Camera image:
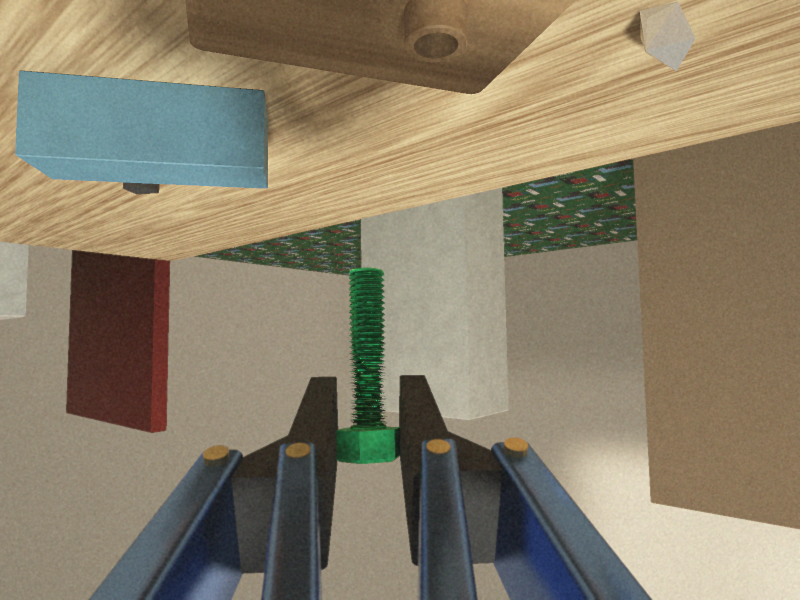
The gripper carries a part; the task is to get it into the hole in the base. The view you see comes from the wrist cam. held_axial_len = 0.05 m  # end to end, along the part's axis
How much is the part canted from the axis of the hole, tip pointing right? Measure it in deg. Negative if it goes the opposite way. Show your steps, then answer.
Tip at [366, 271]
50 mm back along its center line: [369, 459]
If it were straight, that would be at [368, 456]
The difference has a component of 2.3 px right
At about 3.79 px/mm, that's 2.3 / 3.79 = 0.6 mm
Its back end leans asin(0.6 / 50) = 1° that way, so its tip points left
=> -1

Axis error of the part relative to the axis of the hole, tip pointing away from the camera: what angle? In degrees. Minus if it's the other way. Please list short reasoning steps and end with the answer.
If it were straight, the part would be seen about 82° from end-on
It's seen about 76° from end-on
Its back end leans 82 - 76 = 6° toward the camera, so its tip points away from the camera
=> 6

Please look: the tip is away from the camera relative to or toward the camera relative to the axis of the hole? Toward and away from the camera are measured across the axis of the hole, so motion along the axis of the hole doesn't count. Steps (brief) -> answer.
Tip at [366, 271], hole at [436, 46]
Gap along the axis ≈ 55.0 mm
Pushed straight in, it lands at [364, 79]
Its miss has a component of 32.6 px away from the camera
Scale that way ≈ 2.02 px/mm
Offset = 32.6 / 2.02 = 16.1 mm
=> away
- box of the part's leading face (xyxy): [349, 267, 383, 275]
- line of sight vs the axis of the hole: 59 degrees
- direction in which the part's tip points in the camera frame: [-0.03, -0.98, 0.18]
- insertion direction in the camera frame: [-0.01, -1.00, 0.08]
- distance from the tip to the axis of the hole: 25.1 mm
